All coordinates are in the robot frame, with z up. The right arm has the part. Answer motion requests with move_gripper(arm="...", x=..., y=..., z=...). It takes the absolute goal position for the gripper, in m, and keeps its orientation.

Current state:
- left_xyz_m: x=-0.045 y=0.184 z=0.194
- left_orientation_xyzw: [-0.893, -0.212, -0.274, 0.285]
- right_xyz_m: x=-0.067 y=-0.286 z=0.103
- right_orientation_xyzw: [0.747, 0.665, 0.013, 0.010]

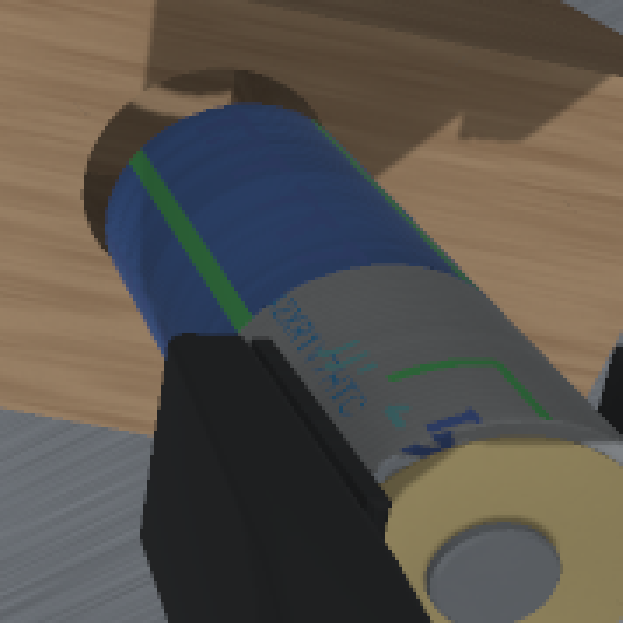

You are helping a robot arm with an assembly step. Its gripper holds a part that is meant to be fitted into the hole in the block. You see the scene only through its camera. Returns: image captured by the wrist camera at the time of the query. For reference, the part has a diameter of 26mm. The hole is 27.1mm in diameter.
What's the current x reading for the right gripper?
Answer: -0.067 m
